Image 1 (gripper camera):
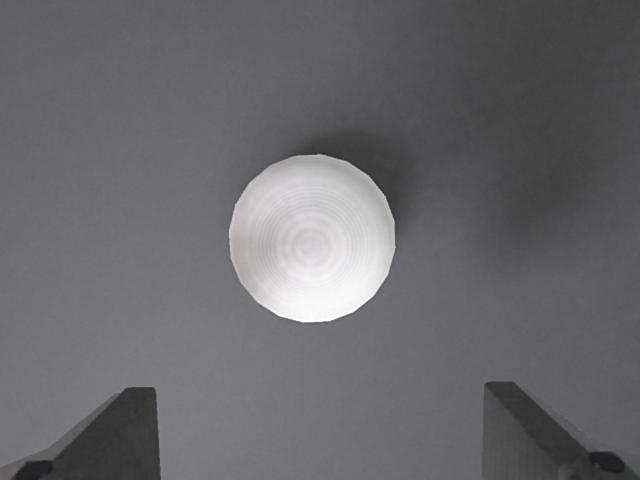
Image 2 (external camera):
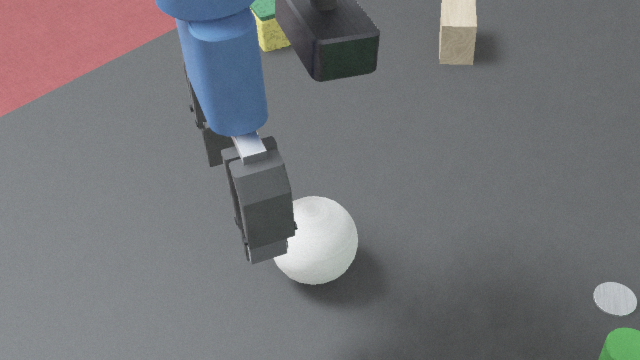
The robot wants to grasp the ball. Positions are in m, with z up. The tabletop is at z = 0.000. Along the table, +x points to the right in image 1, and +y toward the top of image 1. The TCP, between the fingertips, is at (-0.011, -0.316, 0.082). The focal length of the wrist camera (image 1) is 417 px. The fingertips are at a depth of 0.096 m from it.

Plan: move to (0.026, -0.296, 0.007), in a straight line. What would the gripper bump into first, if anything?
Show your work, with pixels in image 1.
Path of the gripper's tip: (320, 433) to (410, 283)
Height above the table: 0.082 m to 0.007 m
After 0.045 m, a finger hits the ball at (261, 300).
Answer: The ball
